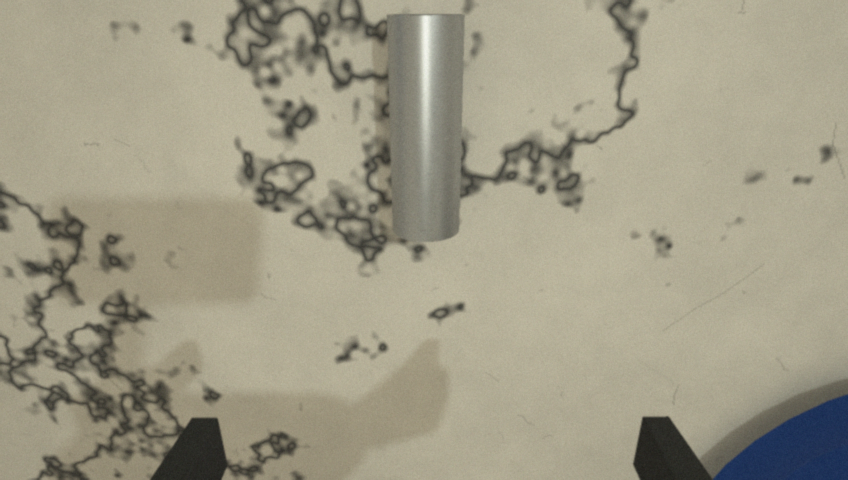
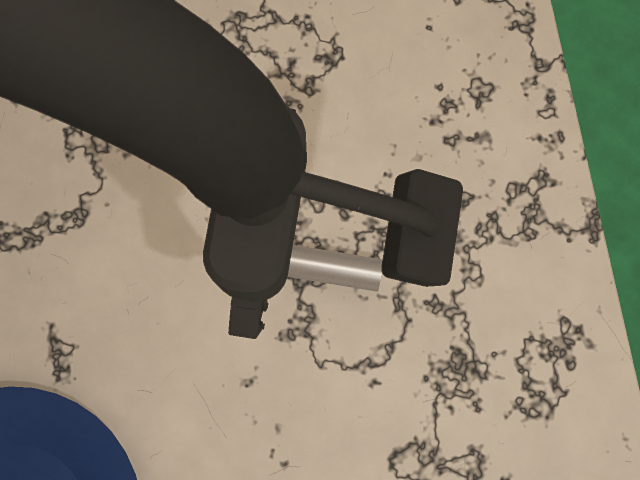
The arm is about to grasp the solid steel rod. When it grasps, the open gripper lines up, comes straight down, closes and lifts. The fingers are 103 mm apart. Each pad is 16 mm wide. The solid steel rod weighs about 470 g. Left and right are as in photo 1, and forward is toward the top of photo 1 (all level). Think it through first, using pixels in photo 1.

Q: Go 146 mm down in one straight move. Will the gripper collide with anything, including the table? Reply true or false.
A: Path of the gripper's tip: [429, 442] to [428, 223]
Height above the table: 134 mm to -12 mm
After 135 mm, a finger hits the table at [550, 215].
Answer: true
